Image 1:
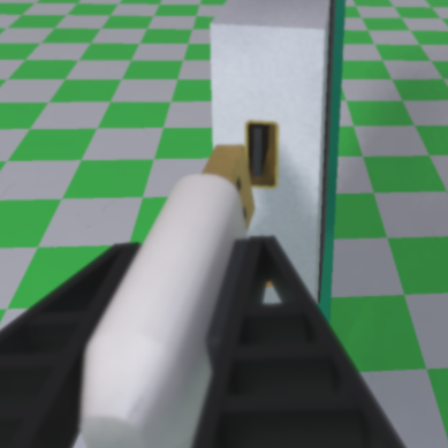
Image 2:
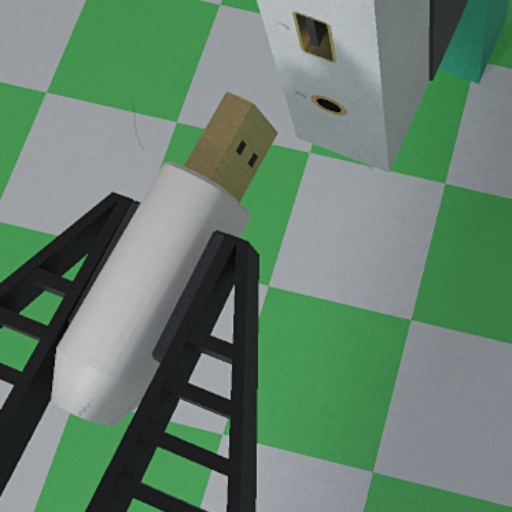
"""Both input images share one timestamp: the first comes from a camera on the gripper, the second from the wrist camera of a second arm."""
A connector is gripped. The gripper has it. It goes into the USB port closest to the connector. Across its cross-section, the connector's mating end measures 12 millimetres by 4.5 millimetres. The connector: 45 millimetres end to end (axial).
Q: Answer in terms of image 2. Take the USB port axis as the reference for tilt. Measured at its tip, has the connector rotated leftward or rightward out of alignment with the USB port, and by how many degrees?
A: Rightward, 2°
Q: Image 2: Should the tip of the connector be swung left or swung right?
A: It should be swung left.
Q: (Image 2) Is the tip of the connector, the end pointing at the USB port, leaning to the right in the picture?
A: Yes
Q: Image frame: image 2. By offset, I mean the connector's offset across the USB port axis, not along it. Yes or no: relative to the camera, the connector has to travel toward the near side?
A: No
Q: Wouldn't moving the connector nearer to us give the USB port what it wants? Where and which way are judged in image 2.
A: No
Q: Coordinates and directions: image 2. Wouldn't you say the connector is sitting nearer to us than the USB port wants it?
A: Yes
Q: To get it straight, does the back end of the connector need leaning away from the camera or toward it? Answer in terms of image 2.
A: Toward the camera
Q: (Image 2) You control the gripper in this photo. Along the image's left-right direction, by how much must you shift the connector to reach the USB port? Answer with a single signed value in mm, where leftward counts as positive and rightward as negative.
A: -3.1 mm
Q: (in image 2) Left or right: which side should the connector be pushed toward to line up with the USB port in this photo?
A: right
